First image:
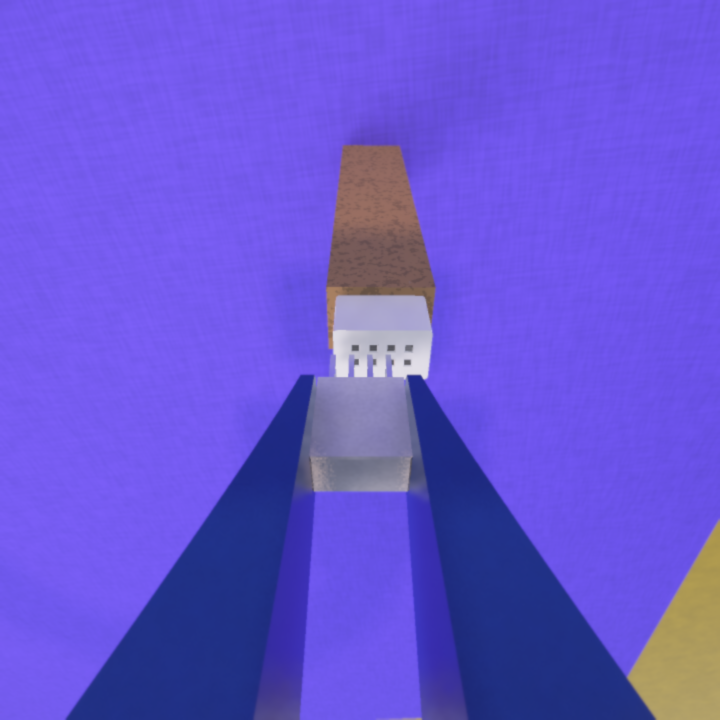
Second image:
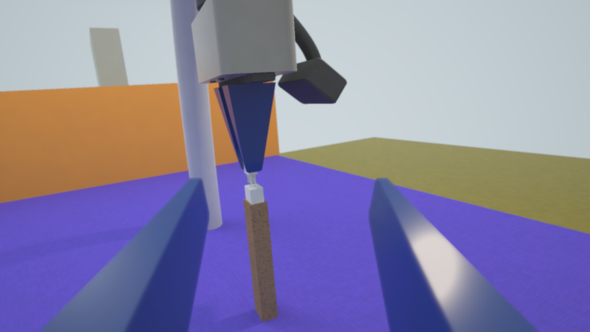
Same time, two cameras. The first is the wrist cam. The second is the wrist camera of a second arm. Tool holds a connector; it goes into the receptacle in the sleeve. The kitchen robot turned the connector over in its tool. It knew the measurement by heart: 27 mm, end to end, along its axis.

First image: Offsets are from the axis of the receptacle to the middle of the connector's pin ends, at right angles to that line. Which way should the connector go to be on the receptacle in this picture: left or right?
right
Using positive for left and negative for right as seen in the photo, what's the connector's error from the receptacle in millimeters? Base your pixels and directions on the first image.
+4.2 mm
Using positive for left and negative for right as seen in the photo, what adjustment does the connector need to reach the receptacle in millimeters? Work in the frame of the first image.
-4.2 mm
